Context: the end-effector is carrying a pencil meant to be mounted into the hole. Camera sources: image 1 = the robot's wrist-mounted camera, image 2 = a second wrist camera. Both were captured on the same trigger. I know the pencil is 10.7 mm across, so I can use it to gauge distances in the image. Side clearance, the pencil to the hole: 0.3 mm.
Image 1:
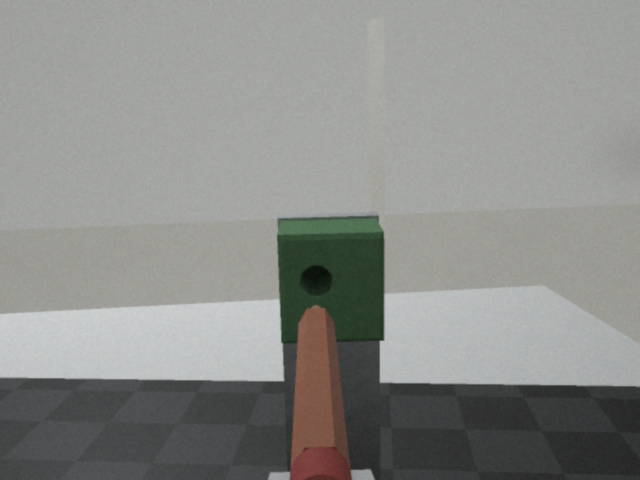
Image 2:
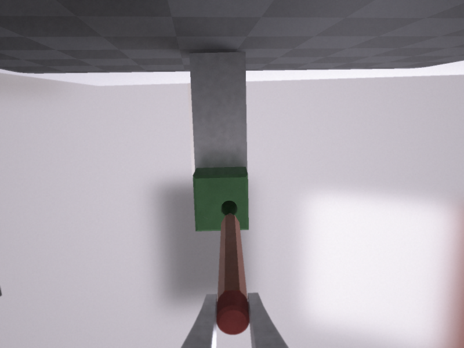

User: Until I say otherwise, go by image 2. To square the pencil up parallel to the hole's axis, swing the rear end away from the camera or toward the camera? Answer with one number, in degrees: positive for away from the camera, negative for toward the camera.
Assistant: 0

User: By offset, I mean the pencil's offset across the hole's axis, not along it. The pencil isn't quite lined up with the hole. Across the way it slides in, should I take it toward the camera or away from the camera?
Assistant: away

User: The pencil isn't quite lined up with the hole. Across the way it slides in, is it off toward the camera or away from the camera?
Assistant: toward

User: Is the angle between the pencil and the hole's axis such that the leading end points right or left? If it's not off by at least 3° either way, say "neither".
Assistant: neither

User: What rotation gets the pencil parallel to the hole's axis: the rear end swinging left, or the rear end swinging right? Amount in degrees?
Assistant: 0°
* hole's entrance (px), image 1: [316, 281]
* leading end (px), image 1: [315, 306]
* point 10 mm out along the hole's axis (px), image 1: [316, 289]
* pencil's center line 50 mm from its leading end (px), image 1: [317, 367]
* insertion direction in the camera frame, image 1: [-0.01, -0.20, 0.98]
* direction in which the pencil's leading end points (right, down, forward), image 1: [-0.01, -0.20, 0.98]
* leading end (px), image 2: [230, 213]
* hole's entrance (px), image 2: [229, 208]
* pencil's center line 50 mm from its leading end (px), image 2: [230, 246]
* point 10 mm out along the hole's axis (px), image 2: [229, 213]
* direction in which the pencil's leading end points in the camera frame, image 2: [-0.01, -0.20, 0.98]
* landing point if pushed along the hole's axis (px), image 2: [229, 204]
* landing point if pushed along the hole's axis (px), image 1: [315, 289]
